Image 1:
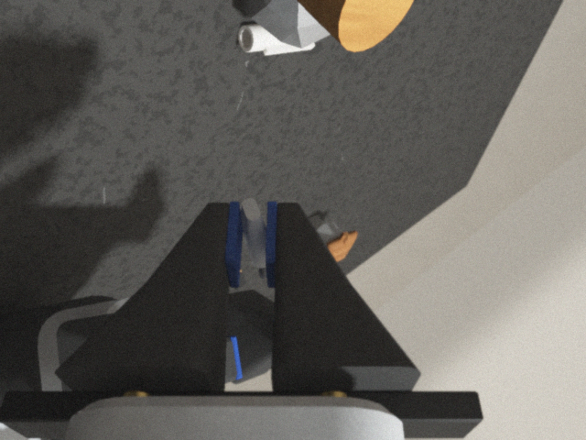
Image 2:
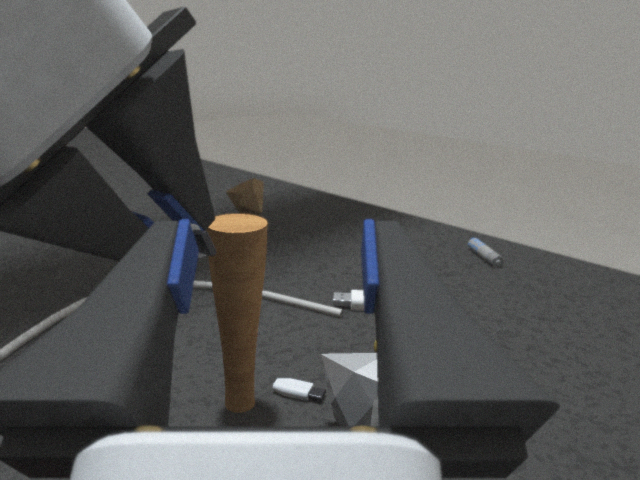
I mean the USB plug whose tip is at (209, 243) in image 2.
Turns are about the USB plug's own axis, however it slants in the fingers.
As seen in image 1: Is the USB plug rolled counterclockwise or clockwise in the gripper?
Counterclockwise

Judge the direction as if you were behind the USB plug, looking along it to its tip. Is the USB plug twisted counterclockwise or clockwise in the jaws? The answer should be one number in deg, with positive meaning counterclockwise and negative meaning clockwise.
19

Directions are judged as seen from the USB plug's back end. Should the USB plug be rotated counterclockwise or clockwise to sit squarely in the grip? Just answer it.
Clockwise

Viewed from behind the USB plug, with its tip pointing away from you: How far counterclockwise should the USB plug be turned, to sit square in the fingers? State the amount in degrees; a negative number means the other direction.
-19
